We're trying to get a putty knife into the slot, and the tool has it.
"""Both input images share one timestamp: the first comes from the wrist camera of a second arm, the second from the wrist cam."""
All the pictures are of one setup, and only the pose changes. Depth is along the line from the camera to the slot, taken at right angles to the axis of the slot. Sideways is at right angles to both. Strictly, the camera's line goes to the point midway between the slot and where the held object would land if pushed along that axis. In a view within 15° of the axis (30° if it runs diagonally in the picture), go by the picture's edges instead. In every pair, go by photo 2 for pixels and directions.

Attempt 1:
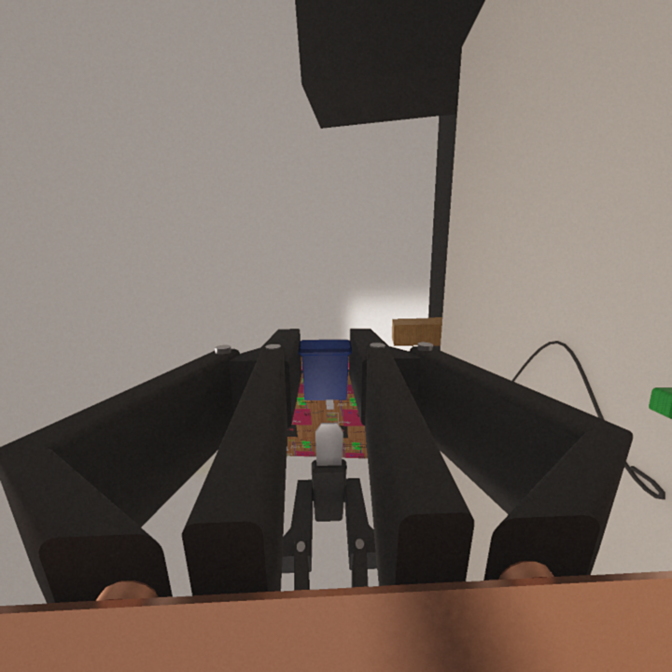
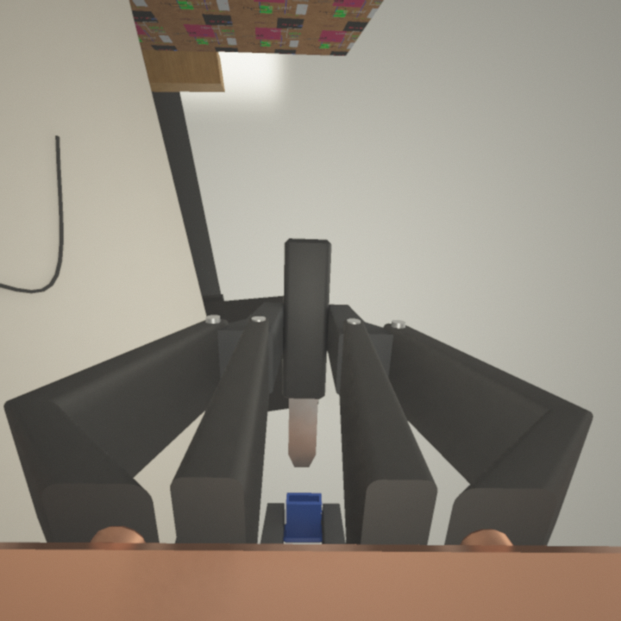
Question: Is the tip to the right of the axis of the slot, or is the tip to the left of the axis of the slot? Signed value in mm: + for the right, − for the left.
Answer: -1.8
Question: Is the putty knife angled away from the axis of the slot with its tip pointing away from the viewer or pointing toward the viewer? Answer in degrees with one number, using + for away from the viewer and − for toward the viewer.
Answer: -7
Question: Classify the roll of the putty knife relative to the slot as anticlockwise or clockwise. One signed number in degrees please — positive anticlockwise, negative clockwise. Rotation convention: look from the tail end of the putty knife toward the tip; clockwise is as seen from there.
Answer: 0
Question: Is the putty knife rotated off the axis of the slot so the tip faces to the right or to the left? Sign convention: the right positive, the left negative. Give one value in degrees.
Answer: 0
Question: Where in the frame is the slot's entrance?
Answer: [304, 498]
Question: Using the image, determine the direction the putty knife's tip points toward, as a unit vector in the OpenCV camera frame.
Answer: [-0.03, 0.99, 0.16]

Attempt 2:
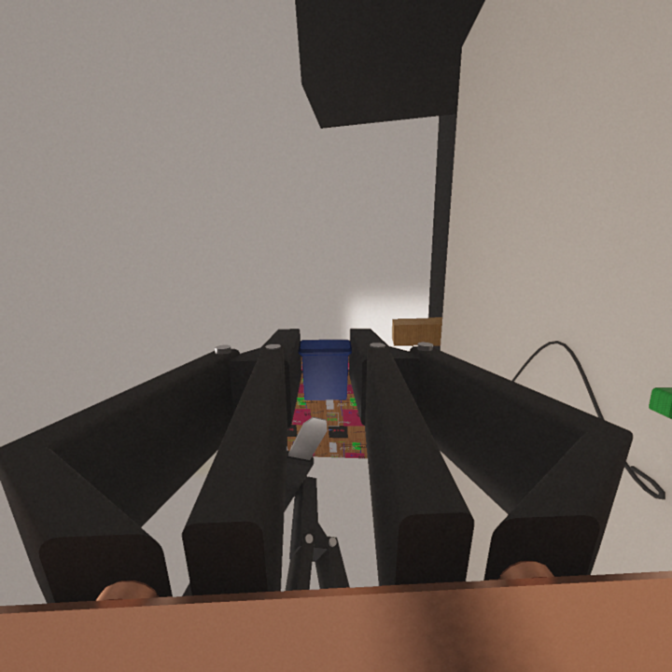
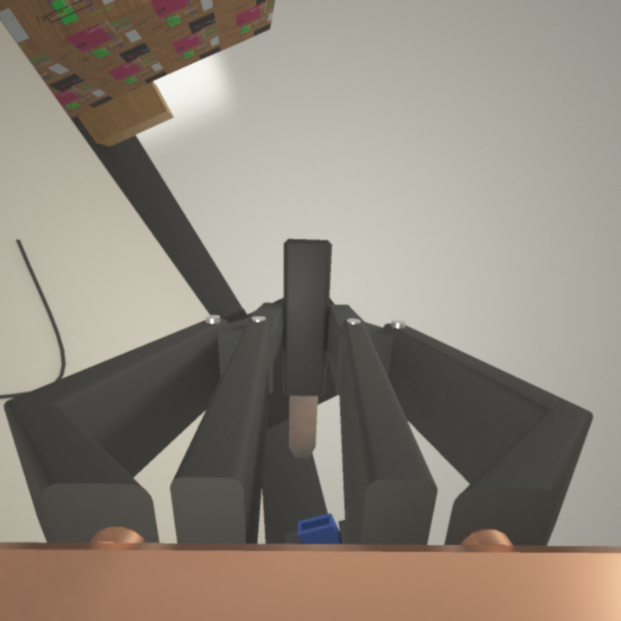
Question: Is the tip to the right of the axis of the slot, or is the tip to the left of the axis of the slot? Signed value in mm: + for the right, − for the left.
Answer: 9.0
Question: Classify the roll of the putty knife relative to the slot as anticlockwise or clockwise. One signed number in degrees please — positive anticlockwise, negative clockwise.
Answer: 0
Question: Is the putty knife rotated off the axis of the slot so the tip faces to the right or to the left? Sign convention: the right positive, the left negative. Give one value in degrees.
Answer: -21
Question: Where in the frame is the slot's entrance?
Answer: [315, 523]
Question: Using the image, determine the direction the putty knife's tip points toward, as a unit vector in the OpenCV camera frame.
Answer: [-0.03, 0.97, 0.25]

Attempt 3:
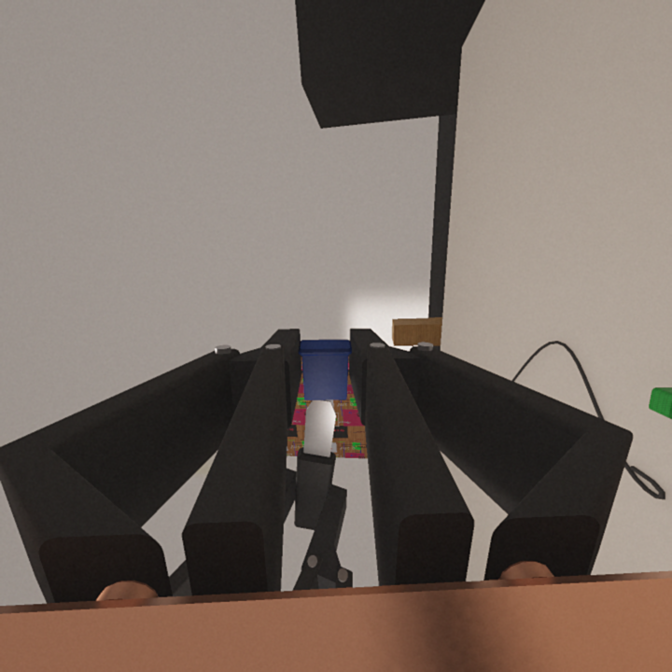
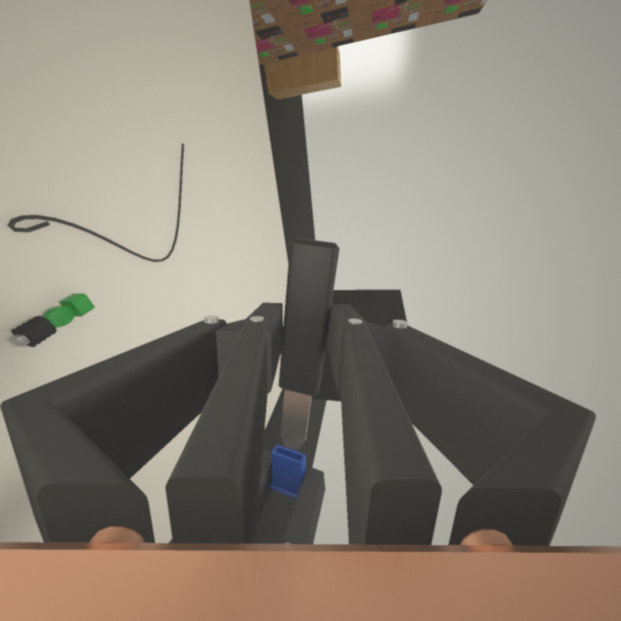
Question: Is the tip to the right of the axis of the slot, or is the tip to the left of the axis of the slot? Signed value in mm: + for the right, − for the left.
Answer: 1.9
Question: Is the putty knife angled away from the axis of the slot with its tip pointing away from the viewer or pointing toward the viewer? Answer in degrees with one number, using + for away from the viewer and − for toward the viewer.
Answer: 1
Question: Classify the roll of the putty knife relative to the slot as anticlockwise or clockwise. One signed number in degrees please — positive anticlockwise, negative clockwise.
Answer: 9
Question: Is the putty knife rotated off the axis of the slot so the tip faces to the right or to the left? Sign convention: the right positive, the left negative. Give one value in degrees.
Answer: -5
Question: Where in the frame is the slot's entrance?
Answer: [288, 453]
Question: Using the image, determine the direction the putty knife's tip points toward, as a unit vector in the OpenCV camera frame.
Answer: [-0.11, 0.94, 0.33]

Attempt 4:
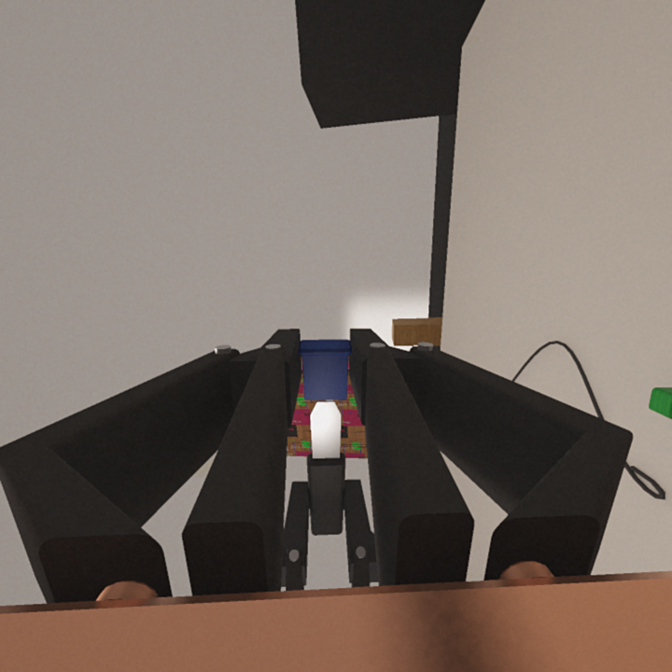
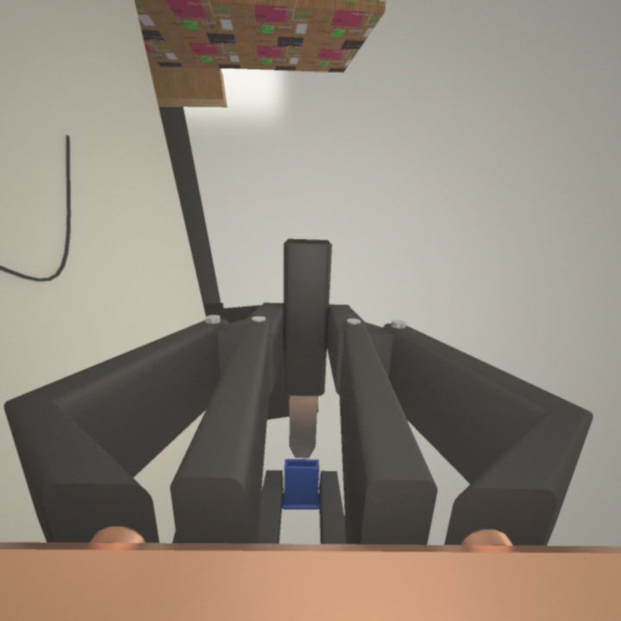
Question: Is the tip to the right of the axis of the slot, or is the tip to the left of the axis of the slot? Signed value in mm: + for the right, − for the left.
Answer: 0.0
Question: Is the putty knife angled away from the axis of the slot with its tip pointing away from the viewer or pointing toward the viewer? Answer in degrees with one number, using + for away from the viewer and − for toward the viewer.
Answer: 0
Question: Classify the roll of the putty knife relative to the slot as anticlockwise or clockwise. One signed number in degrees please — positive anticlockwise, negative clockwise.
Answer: 0
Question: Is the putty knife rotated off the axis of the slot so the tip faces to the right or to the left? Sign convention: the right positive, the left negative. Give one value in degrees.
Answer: 0
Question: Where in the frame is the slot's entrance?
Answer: [301, 463]
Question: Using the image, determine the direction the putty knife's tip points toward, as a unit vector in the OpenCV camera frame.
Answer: [-0.03, 0.97, 0.25]
